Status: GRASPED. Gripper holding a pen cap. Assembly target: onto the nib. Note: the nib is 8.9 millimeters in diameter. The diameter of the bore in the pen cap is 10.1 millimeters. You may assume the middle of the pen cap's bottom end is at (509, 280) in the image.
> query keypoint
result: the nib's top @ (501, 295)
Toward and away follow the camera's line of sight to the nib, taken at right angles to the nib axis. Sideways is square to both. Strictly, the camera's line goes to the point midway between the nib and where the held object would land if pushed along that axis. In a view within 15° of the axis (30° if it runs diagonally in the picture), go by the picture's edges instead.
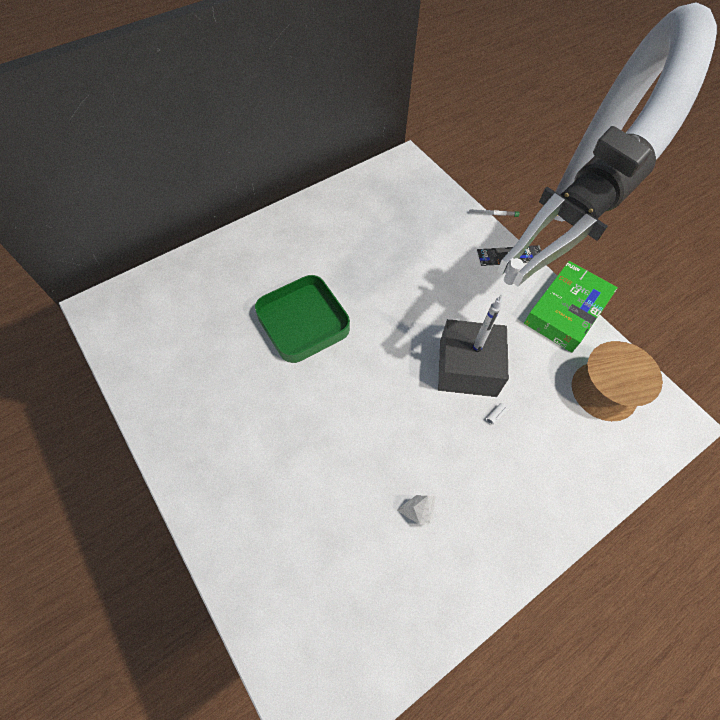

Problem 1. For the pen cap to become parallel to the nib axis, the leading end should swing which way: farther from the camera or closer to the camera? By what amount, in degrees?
Closer, 4°
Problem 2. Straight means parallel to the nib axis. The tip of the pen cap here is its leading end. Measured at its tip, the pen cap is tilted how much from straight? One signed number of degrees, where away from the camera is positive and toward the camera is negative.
+4°
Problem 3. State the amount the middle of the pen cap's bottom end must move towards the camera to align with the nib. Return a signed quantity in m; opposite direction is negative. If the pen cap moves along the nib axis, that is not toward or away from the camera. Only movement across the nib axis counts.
+0.001
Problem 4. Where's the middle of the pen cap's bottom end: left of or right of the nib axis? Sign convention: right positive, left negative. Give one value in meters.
+0.001
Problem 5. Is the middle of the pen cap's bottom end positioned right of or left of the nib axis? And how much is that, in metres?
Right, 0.001 m
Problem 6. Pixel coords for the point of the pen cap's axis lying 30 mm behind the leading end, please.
(516, 265)
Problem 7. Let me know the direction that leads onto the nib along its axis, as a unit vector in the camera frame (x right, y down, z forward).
[-0.02, 0.47, 0.88]
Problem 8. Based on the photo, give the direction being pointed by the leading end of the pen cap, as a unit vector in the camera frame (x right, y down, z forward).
[0.02, 0.41, 0.91]
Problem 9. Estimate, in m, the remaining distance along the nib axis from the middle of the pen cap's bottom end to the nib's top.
0.030 m
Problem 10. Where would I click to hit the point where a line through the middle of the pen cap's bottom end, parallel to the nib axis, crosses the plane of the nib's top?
(502, 295)
